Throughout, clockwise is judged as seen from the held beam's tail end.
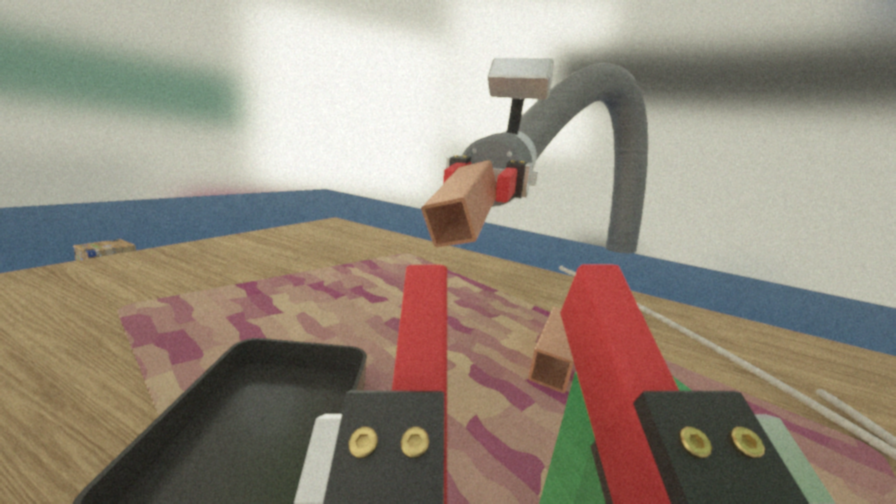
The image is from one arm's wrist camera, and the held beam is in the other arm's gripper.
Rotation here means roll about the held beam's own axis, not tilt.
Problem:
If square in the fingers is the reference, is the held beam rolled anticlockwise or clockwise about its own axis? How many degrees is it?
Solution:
18.2 deg clockwise
